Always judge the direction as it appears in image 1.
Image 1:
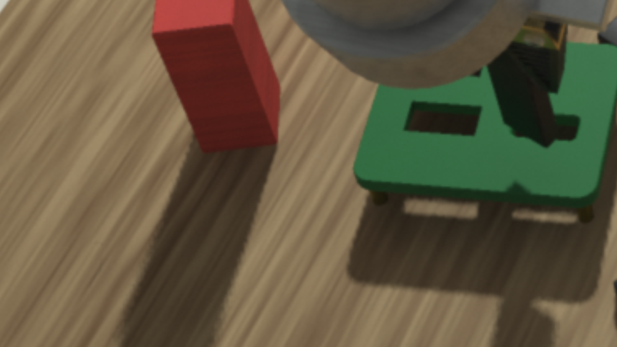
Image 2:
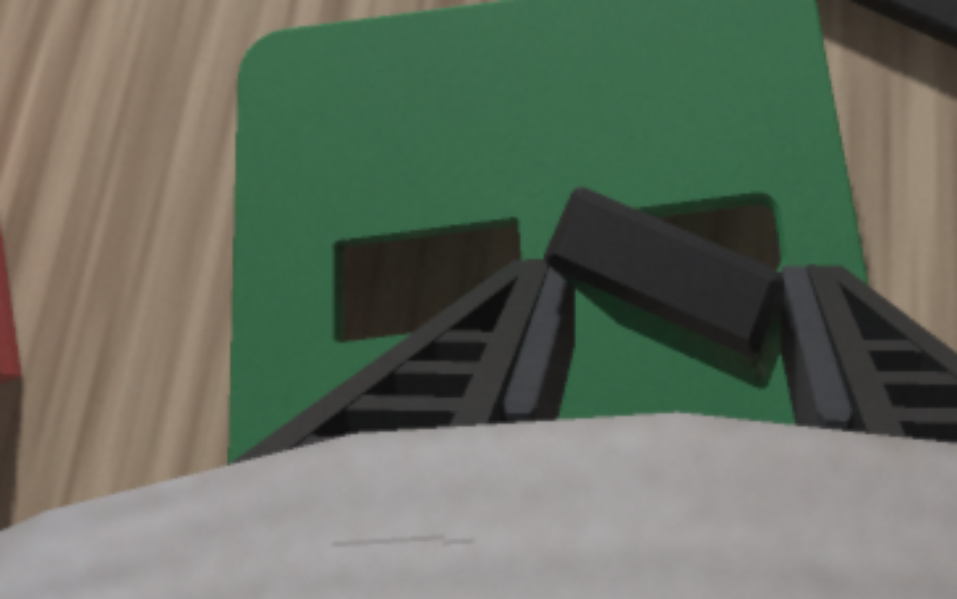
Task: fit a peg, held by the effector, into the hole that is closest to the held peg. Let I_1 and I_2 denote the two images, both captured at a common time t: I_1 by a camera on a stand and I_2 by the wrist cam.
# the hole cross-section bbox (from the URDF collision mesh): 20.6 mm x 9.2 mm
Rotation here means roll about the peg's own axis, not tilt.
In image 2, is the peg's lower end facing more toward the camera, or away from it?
Away
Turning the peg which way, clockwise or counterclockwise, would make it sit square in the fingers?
Counterclockwise
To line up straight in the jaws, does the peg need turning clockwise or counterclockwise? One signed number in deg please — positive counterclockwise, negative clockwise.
22
